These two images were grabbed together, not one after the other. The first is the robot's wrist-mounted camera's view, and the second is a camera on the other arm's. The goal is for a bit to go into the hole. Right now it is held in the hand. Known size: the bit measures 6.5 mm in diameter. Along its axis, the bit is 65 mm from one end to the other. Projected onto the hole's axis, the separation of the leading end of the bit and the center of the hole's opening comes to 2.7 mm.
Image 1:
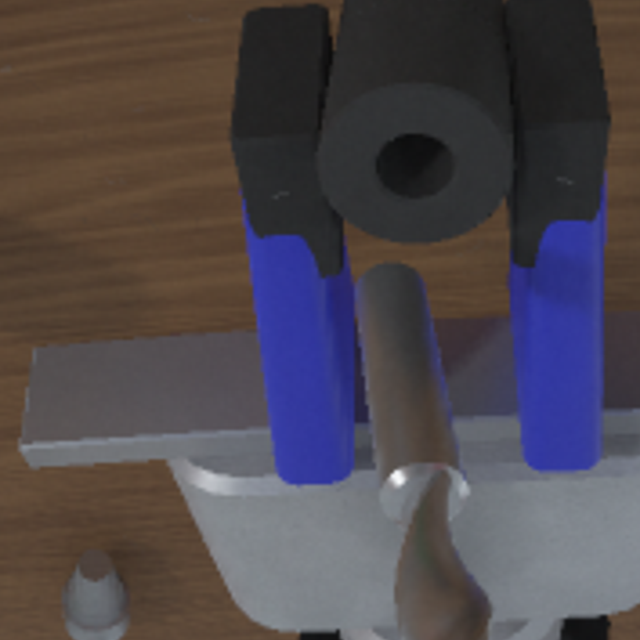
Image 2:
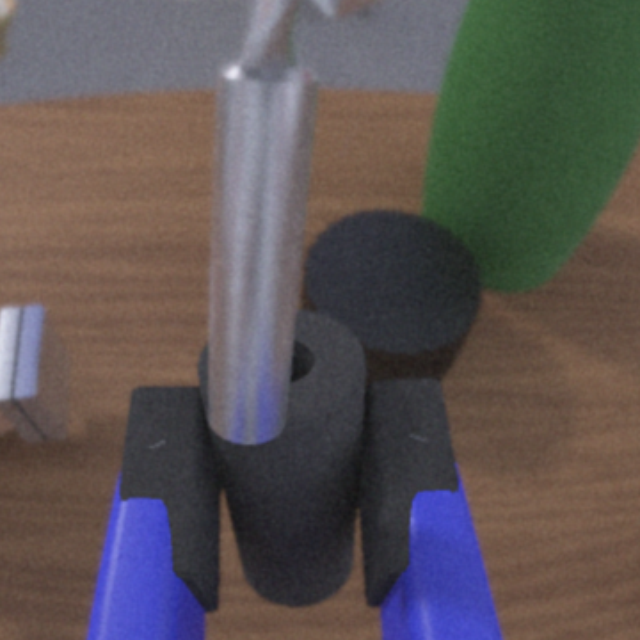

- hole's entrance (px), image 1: (415,169)
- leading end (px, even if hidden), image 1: (389,288)
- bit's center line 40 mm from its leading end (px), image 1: (443,609)
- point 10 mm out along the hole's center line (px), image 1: (412,238)
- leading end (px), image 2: (247,423)
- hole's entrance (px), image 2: (280,357)
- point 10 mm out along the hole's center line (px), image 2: (274,276)
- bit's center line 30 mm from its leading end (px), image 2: (270,52)
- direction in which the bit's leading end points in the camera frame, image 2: [-0.09, 0.85, 0.52]
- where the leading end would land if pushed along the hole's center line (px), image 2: (250,444)
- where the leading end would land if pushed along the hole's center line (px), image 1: (390,270)
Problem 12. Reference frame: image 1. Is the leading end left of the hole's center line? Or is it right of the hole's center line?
left
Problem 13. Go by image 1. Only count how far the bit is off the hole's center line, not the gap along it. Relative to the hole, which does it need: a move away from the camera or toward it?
toward
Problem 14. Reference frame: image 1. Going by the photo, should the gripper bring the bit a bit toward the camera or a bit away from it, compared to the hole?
A bit toward the camera, 12 mm.
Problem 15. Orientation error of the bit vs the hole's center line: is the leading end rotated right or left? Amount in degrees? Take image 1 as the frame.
left, 7 deg
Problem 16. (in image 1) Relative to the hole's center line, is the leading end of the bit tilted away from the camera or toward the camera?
away
